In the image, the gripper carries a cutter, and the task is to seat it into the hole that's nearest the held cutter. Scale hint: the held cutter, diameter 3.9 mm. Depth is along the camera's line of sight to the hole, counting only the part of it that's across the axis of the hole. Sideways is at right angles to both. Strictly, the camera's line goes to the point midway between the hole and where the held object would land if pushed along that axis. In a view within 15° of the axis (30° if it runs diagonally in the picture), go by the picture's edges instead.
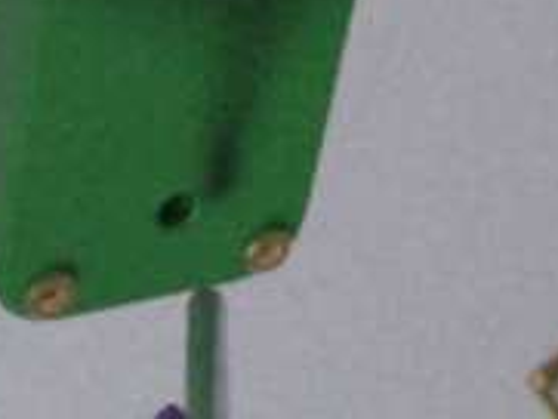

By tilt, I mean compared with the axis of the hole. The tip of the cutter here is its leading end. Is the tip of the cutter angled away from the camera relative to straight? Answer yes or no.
yes

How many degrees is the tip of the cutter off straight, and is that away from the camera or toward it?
31°, away from the camera
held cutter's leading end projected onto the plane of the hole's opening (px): [162, 227]

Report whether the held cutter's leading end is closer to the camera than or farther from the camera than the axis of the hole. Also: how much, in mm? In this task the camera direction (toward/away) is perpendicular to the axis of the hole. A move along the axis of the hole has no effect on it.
farther, 1 mm
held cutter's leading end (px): [207, 305]
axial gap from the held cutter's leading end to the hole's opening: 11 mm
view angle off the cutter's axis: 24°
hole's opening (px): [177, 212]
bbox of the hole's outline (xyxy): [158, 195, 196, 229]

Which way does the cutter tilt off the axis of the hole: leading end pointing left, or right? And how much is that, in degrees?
right, 12°
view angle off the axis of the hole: 49°
